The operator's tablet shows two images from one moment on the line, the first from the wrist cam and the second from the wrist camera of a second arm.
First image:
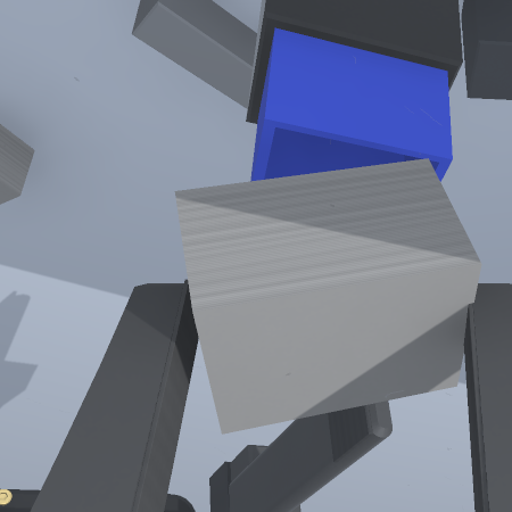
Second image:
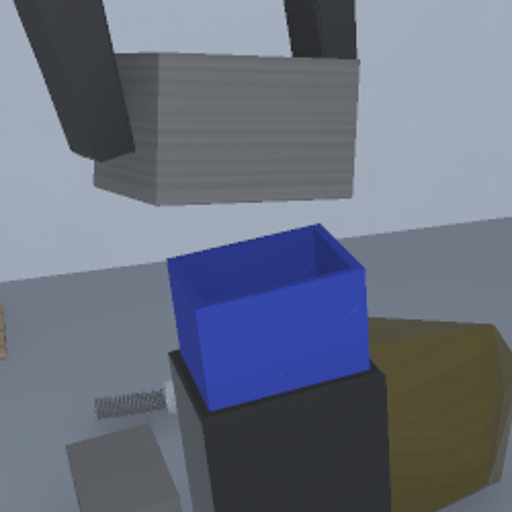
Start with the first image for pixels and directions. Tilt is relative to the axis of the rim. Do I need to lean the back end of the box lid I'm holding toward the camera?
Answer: No.

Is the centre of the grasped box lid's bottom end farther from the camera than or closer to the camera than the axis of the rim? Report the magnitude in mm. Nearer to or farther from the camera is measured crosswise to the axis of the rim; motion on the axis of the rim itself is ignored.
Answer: 2.2 mm closer

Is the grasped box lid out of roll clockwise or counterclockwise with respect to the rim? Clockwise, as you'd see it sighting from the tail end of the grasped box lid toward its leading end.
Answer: Counterclockwise

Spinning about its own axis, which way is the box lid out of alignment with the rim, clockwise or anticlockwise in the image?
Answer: It's out anticlockwise.

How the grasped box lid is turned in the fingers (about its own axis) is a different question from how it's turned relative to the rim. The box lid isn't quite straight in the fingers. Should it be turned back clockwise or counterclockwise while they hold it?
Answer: It should be turned back counterclockwise, 3 degrees.

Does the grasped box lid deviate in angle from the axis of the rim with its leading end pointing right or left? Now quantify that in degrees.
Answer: 14° left
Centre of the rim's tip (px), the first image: [346, 182]
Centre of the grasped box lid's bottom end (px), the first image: [309, 242]
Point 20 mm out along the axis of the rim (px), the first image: [342, 283]
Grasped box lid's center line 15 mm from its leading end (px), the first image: [331, 314]
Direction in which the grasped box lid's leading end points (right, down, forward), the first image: [-0.28, -0.75, 0.60]
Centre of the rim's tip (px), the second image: [261, 263]
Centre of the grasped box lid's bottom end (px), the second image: [220, 193]
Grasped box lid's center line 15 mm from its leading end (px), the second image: [222, 102]
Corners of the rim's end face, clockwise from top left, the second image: [166, 258], [319, 223], [365, 268], [195, 309]
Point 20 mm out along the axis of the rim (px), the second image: [250, 156]
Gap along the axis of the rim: 14.3 mm
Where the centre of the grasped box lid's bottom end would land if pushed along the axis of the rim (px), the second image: [229, 267]
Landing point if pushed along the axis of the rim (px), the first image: [314, 171]

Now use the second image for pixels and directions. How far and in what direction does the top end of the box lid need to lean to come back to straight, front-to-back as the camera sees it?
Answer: 16° toward the camera

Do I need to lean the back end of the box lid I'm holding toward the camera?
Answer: Yes.
